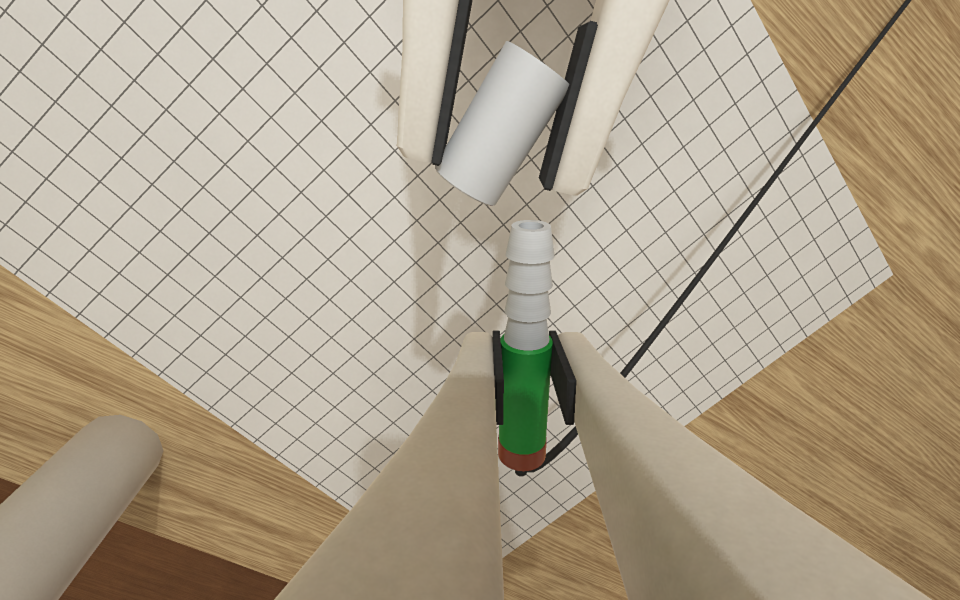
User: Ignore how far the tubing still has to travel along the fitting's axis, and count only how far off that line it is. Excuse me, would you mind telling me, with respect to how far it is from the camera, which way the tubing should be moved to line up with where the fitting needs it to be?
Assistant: Farther from the camera

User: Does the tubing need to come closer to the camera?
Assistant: No.

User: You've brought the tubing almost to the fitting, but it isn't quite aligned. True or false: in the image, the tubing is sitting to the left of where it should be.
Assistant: True

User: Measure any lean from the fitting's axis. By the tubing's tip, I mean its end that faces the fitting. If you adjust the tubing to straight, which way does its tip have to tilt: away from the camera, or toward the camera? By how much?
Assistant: Away from the camera, 3 degrees

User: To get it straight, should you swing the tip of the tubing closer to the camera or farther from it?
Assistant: farther

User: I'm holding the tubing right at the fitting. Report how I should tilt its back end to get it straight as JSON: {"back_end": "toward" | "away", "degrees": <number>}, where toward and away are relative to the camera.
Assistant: {"back_end": "toward", "degrees": 3}

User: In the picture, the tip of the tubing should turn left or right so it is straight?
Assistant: right

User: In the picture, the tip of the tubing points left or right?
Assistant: left

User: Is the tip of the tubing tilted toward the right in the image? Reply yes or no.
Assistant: no
